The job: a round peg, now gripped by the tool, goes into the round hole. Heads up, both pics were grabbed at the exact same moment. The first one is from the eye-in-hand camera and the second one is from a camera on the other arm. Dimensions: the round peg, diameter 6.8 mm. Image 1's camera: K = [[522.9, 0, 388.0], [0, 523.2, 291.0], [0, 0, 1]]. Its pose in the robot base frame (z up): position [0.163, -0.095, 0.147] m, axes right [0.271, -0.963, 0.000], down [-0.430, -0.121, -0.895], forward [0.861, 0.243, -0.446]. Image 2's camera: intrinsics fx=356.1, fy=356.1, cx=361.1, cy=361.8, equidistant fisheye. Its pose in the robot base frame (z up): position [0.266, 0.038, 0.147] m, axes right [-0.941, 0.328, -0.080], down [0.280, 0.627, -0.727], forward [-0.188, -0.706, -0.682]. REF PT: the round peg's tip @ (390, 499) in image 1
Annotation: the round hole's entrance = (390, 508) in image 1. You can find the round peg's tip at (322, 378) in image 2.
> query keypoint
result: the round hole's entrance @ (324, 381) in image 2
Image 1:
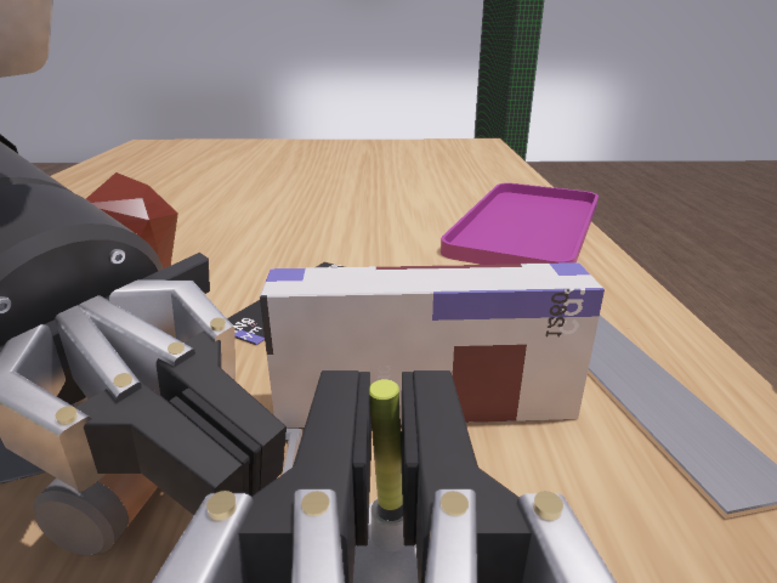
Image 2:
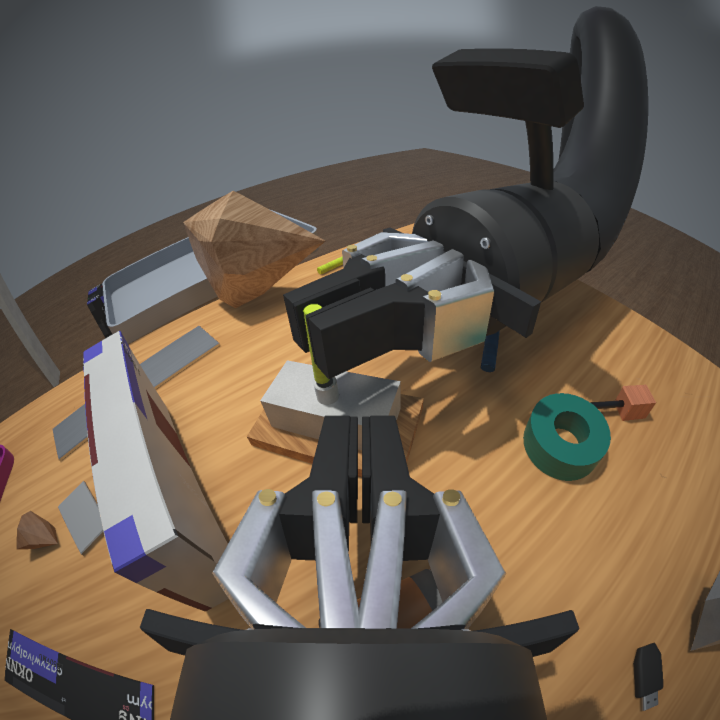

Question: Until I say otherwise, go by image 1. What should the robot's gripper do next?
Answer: Swing the round peg's top 2.7 deg right and 2.3 deg to the far side, pivoting on its tip. Move the round peg 0.7 mm to the near side. Then guide it straight in.
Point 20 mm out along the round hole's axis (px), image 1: (391, 449)
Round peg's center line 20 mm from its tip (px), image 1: (387, 442)
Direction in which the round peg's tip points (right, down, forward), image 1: [0.05, 0.88, 0.48]
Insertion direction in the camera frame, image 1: [0.00, 0.89, 0.45]
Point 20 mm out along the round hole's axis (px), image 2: (317, 346)
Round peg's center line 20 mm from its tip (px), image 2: (317, 343)
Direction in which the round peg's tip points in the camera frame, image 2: [0.02, 0.72, 0.70]
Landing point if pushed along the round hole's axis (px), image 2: (323, 382)
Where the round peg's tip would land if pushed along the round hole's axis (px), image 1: (390, 505)
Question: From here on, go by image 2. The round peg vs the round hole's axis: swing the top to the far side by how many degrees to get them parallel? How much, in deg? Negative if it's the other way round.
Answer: 1.7
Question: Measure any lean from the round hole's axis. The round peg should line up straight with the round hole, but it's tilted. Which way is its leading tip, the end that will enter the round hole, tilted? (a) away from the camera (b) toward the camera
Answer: a
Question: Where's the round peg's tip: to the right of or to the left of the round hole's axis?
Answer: Left
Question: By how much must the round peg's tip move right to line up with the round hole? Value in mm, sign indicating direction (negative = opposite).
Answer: 0.7
